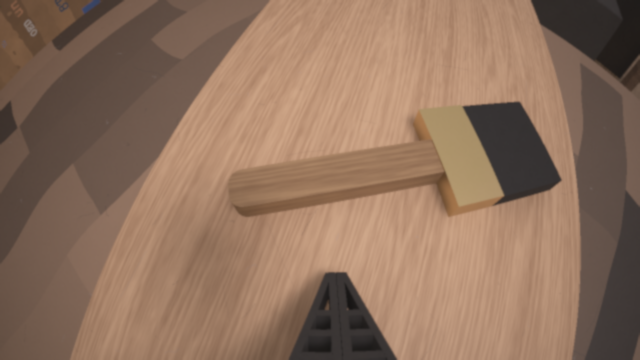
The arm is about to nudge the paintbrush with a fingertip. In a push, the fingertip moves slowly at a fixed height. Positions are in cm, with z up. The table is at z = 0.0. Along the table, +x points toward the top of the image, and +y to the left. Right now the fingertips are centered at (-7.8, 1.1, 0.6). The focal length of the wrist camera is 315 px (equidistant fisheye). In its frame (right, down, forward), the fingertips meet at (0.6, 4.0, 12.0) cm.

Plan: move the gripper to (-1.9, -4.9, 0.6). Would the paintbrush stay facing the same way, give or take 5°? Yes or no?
Yes

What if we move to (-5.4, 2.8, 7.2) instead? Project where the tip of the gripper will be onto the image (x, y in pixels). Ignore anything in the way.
(274, 133)

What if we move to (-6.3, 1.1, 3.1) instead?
(338, 226)
